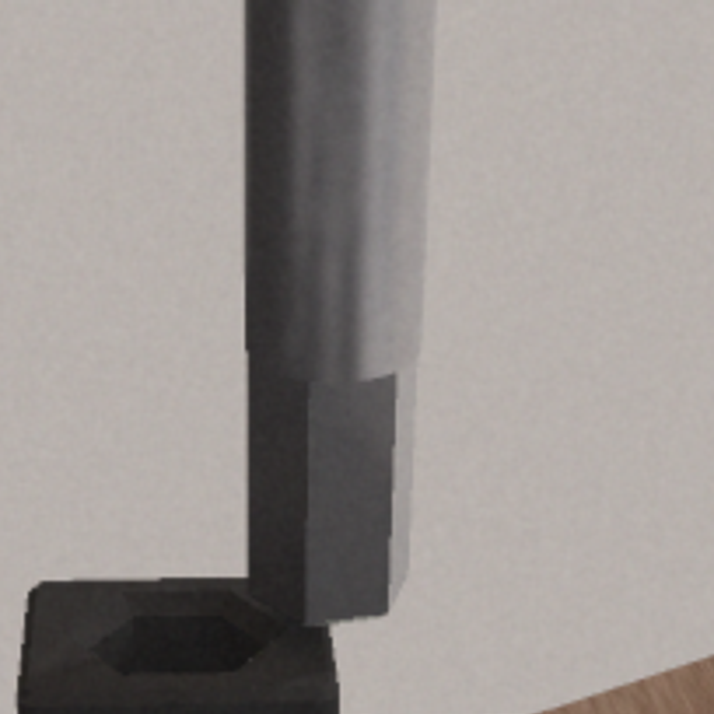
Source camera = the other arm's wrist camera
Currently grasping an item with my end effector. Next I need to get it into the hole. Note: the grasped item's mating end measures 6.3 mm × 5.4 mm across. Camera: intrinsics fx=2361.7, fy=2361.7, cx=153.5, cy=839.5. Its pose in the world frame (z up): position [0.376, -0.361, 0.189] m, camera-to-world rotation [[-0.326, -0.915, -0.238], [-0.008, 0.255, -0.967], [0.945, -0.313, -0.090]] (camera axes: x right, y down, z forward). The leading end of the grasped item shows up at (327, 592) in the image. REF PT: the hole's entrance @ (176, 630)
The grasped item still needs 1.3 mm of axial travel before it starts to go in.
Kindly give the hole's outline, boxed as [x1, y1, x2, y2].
[92, 598, 260, 665]

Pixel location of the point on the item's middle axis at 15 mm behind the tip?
(335, 207)

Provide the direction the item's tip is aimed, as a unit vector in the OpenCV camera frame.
[0.02, 0.81, 0.58]

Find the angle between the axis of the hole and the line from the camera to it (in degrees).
65°

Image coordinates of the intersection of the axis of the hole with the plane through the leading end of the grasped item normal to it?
(176, 599)

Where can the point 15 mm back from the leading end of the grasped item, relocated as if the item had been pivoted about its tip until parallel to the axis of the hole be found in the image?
(334, 194)

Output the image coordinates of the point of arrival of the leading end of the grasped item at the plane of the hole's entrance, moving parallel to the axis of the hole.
(327, 623)

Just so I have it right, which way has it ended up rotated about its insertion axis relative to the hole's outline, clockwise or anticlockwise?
Anticlockwise

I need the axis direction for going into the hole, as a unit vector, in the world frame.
[-0.92, -0.27, -0.30]

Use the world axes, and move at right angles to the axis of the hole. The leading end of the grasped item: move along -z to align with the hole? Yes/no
Yes

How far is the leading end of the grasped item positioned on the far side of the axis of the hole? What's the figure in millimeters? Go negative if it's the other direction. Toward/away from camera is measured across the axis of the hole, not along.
0.6

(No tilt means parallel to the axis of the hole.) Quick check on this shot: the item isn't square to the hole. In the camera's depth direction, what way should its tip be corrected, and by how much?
Toward the camera, 5°

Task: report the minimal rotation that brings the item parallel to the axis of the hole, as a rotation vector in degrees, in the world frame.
[2, 0, -5]

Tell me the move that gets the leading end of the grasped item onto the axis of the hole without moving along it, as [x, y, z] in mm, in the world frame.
[1.7, 0.4, -5.5]
